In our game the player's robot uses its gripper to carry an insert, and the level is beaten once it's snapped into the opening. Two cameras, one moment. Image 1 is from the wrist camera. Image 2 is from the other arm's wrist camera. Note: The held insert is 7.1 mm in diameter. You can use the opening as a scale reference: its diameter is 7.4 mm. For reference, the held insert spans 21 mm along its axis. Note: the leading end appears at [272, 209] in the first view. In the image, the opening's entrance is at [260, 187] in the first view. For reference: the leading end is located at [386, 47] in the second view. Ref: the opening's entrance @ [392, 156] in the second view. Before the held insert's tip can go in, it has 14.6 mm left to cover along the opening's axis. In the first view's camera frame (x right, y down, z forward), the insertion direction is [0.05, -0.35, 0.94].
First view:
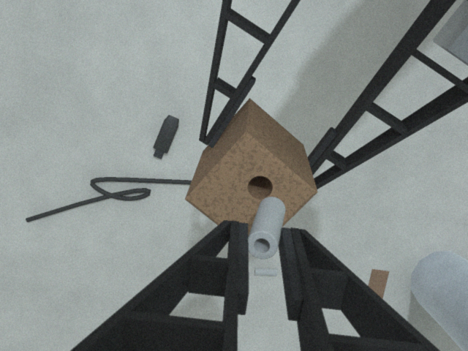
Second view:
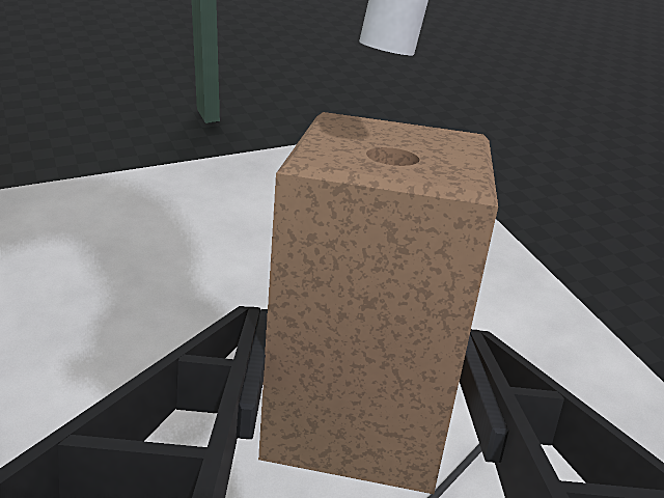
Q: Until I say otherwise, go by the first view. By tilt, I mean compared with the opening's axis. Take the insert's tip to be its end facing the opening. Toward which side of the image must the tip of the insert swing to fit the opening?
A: Left
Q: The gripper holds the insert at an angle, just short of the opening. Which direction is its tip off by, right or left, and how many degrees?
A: Right, 7 degrees
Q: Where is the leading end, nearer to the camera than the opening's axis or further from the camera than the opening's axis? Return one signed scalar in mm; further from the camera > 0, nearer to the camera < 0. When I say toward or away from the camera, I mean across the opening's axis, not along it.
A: 0
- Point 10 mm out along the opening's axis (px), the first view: [260, 201]
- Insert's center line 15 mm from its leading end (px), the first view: [265, 233]
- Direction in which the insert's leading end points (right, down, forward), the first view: [0.18, -0.32, 0.93]
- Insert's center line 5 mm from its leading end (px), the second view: [396, 7]
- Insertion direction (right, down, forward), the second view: [-0.09, 0.89, 0.45]
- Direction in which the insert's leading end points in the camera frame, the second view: [-0.22, 0.89, 0.39]
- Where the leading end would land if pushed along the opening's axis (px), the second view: [372, 157]
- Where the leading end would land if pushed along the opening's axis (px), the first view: [270, 188]
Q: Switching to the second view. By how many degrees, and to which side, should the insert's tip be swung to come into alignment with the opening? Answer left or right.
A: 7 degrees, right
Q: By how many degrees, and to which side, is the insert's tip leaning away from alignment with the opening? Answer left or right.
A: 7 degrees, left
